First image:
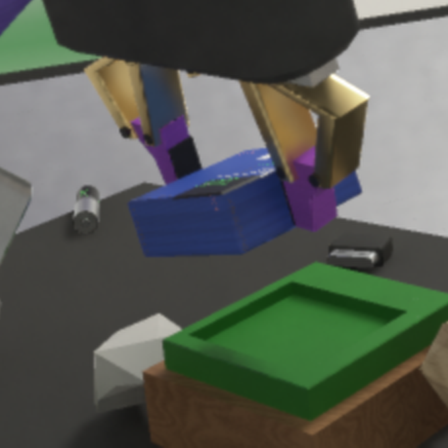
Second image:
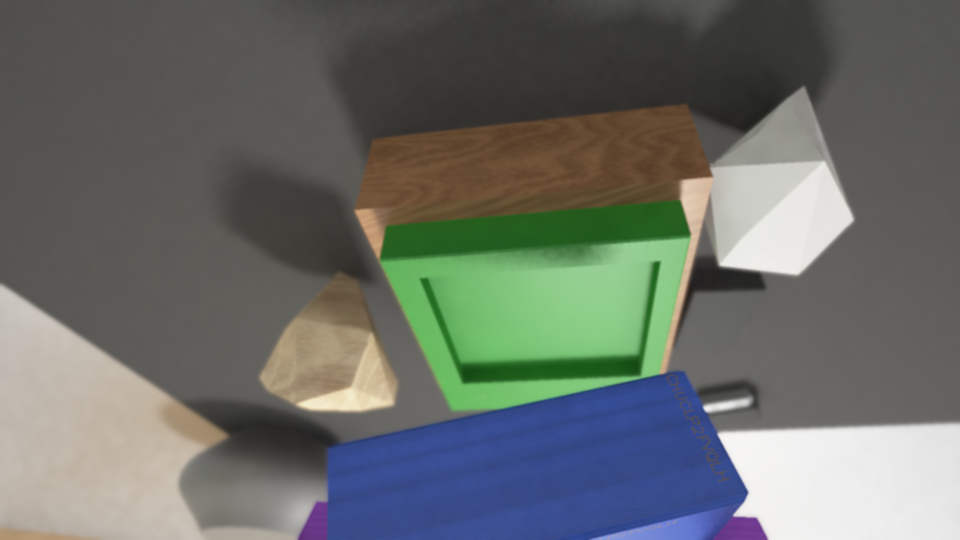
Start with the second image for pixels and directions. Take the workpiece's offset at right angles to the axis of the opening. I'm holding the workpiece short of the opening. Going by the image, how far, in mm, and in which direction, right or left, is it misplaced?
8 mm, left
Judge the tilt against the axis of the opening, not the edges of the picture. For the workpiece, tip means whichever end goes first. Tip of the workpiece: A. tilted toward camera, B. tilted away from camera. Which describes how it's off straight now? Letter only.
B
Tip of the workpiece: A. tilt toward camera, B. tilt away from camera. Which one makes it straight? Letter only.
A
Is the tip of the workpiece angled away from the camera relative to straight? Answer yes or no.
yes
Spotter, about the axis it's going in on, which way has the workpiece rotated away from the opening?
Clockwise
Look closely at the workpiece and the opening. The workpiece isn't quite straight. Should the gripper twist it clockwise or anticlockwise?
anticlockwise
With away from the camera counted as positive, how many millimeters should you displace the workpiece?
22 mm
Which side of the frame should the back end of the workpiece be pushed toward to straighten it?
Left
